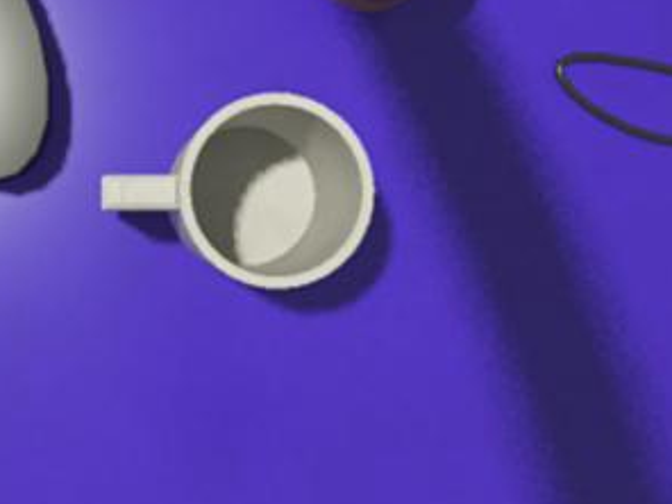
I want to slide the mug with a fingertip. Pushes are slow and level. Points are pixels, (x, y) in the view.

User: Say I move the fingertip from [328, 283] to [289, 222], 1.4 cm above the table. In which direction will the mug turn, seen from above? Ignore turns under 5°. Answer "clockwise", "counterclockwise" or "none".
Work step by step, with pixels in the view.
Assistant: In the view, it goes mostly up.
The center of mass is at [240, 193]. Projected to the push's height, it's at [232, 195].
The push's line passes right of the center of mass.
Pushing up, right of the center of mass, turns it counterclockwise.
Answer: counterclockwise
